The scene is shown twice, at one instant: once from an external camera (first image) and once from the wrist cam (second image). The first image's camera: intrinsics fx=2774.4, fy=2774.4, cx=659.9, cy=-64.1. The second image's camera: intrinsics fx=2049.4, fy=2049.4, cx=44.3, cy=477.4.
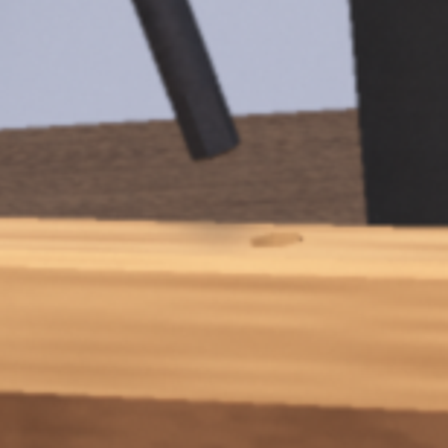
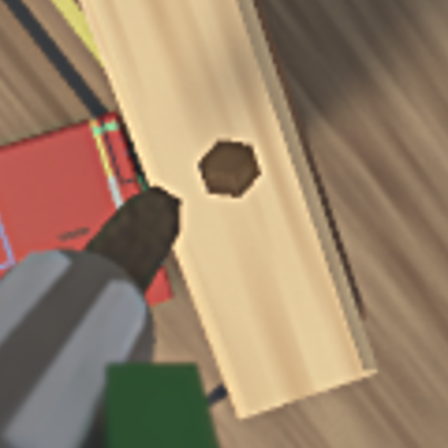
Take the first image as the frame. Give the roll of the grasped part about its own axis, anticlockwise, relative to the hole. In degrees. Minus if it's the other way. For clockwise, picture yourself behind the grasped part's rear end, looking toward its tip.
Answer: -21

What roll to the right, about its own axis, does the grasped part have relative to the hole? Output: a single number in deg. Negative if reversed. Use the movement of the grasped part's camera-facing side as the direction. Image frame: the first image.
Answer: -21

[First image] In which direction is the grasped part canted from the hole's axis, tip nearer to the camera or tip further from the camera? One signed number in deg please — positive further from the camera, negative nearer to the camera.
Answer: -5

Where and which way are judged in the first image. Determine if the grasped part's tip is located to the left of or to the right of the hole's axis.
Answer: Left

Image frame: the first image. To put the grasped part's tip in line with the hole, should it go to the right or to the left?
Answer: Right

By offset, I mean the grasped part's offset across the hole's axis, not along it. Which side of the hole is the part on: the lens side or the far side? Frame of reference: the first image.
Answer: the lens side
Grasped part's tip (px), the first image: (217,153)
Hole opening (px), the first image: (276,240)
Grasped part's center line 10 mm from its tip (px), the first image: (193,88)
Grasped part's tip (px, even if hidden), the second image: (154,215)
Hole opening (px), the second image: (229,168)
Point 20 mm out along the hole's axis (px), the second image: (242,224)
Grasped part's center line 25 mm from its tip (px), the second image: (135,241)
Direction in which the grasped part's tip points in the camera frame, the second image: [0.13, -0.24, 0.96]
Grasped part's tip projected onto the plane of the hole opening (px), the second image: (148,171)
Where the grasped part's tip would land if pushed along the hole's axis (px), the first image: (227,259)
